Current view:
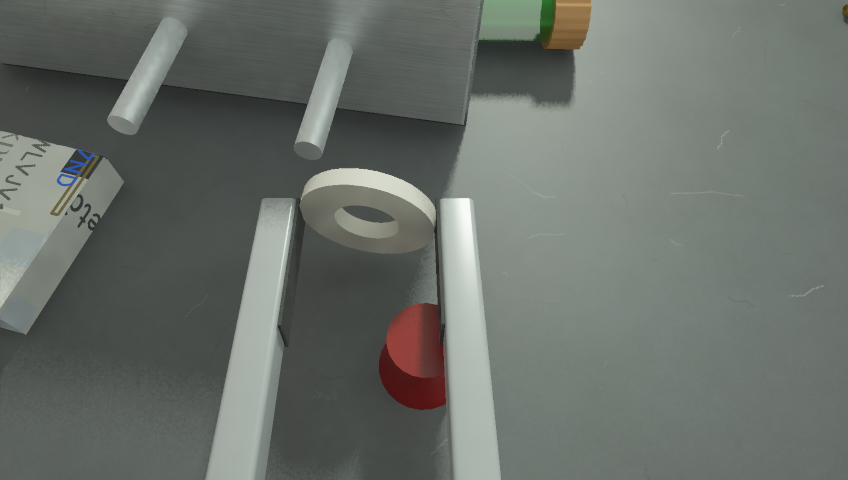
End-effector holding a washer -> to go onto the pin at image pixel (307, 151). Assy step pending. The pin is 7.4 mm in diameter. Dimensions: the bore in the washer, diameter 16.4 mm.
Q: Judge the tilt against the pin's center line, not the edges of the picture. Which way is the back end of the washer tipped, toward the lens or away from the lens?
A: Away from the lens

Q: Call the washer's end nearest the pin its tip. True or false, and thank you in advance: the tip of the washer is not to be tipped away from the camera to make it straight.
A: False

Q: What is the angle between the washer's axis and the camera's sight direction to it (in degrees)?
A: 61°

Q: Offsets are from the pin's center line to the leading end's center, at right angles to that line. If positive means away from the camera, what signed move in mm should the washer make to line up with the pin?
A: -0.7 mm

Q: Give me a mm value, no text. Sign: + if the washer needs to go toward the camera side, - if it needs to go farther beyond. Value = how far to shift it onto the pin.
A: 0.7

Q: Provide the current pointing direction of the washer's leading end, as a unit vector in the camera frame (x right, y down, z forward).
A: [0.15, -0.88, 0.45]

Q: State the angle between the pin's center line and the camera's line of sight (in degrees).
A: 55°

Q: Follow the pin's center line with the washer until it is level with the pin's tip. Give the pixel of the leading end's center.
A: (378, 172)

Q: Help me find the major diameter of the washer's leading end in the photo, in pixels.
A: 135 px

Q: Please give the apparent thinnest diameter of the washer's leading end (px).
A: 65 px

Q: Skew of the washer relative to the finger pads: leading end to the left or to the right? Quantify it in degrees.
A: right, 10°

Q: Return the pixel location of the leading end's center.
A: (370, 206)
